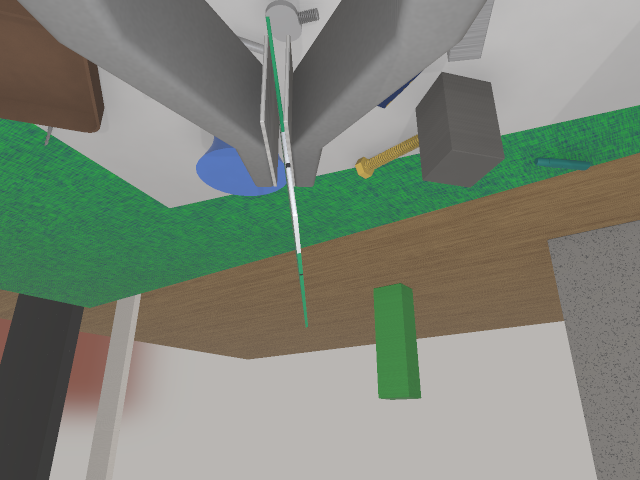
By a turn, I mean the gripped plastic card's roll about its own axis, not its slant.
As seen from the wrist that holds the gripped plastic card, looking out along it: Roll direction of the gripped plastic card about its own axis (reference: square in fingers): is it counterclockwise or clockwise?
counterclockwise
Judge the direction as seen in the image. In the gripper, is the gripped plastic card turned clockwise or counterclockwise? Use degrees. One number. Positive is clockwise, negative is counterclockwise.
-8
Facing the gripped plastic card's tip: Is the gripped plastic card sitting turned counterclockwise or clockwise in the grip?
clockwise
